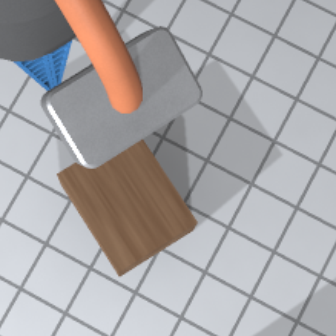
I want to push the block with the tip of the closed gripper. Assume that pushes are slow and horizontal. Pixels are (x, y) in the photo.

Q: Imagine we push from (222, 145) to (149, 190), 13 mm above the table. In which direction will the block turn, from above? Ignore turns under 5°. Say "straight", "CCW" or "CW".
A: straight
